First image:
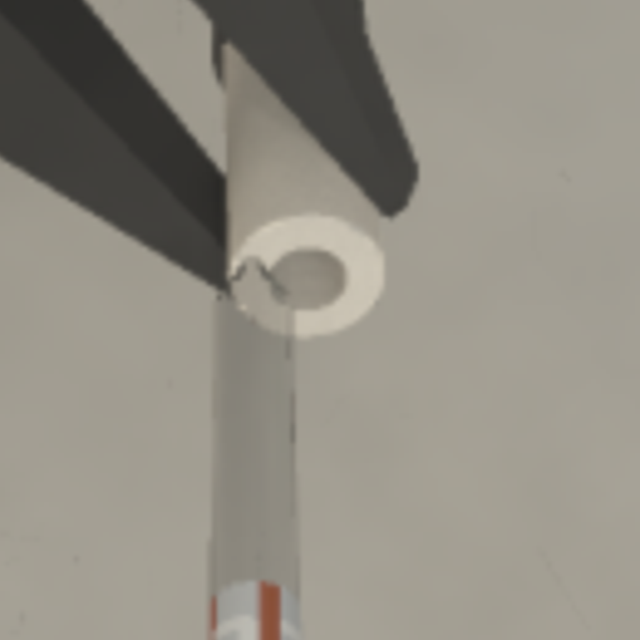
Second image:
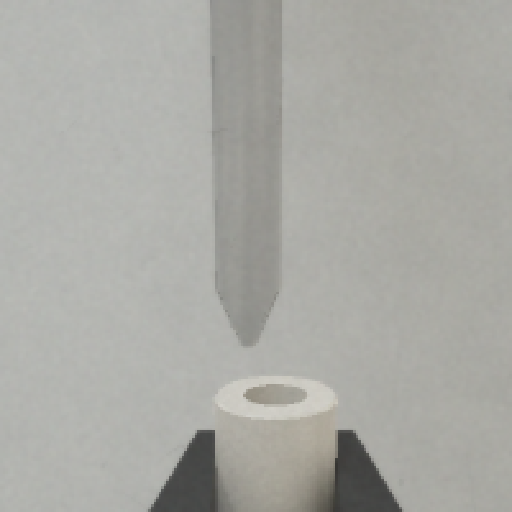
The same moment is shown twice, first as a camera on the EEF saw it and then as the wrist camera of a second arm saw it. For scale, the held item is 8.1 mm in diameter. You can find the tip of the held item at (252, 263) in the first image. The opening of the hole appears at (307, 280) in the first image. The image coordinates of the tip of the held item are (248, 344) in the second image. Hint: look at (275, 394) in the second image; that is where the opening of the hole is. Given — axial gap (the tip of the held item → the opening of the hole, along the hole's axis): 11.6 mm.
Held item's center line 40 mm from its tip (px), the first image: (254, 541)
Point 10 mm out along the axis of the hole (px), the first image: (312, 338)
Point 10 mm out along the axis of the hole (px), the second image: (275, 328)
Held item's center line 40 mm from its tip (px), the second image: (246, 7)
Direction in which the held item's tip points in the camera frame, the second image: [-0.01, 0.94, 0.34]
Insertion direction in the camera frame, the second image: [0.00, 0.95, 0.31]
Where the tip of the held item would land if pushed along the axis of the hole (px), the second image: (249, 428)
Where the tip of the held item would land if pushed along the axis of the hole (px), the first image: (249, 195)
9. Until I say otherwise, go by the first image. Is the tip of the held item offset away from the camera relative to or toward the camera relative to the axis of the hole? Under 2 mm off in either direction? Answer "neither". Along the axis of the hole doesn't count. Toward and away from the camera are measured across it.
Toward
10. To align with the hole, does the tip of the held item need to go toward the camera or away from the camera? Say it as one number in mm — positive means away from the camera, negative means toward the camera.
+12.5
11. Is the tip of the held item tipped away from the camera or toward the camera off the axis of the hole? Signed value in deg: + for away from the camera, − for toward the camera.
+1
